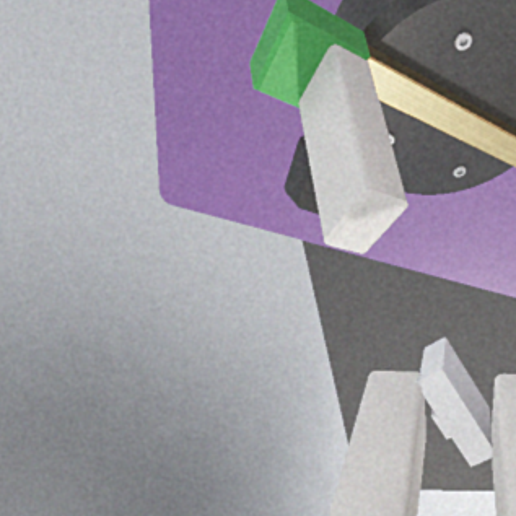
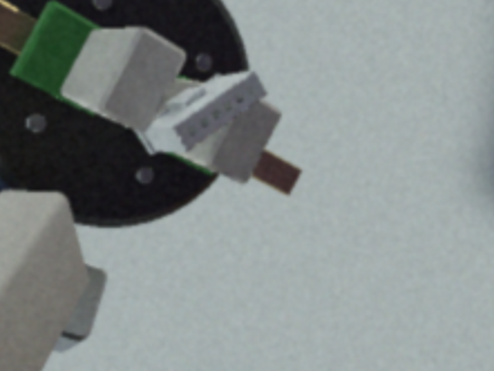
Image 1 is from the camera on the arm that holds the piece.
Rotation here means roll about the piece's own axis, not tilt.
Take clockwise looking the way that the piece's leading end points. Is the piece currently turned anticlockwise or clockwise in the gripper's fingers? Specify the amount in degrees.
30° anticlockwise

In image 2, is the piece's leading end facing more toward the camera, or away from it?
toward
